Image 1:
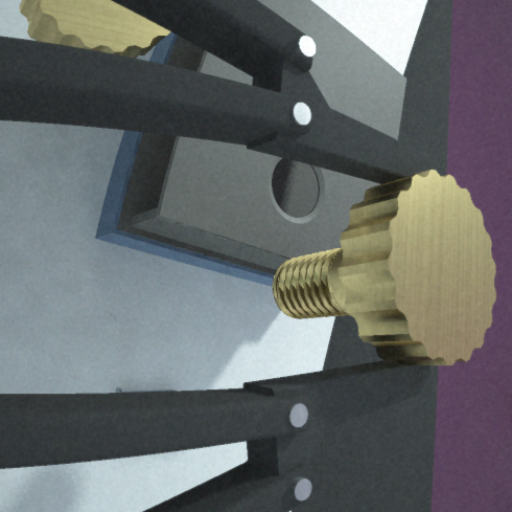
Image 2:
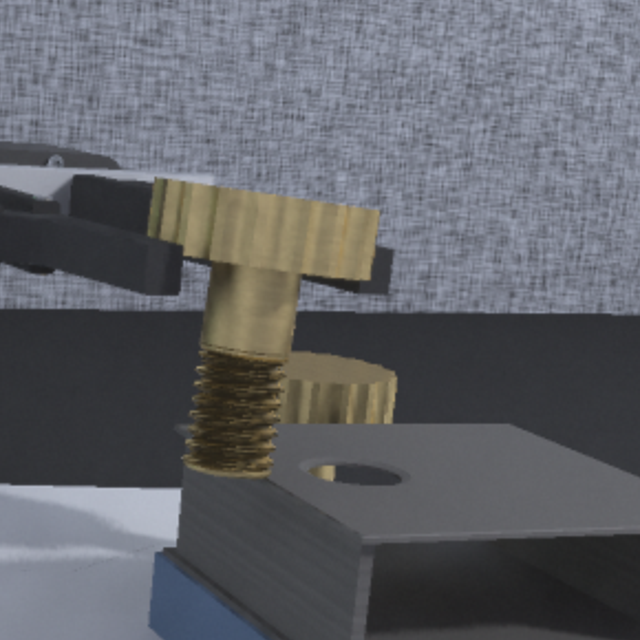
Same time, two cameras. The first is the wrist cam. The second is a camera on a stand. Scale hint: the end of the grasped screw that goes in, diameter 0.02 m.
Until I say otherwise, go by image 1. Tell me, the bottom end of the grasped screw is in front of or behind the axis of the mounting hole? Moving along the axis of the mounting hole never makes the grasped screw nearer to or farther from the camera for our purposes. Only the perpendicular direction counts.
in front
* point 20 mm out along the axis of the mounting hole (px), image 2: (364, 384)
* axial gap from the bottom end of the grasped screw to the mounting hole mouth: 0.19 cm
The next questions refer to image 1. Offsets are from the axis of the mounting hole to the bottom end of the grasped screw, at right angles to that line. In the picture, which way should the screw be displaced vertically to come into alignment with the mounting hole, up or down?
Up
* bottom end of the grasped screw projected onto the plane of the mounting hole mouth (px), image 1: (291, 288)
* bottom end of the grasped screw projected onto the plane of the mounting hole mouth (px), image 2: (225, 478)
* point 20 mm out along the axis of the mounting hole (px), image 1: (341, 176)
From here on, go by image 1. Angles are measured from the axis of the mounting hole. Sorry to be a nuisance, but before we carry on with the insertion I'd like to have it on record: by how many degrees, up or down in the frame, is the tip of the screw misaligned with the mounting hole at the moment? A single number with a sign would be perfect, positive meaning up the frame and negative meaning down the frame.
-5°
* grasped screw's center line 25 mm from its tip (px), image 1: (349, 280)
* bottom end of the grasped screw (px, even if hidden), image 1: (295, 288)
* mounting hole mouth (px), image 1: (298, 185)
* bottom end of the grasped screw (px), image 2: (226, 470)
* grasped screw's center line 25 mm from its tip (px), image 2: (243, 355)
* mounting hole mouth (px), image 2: (354, 471)
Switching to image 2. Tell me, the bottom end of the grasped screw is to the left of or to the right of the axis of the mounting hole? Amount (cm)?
2.81 cm left
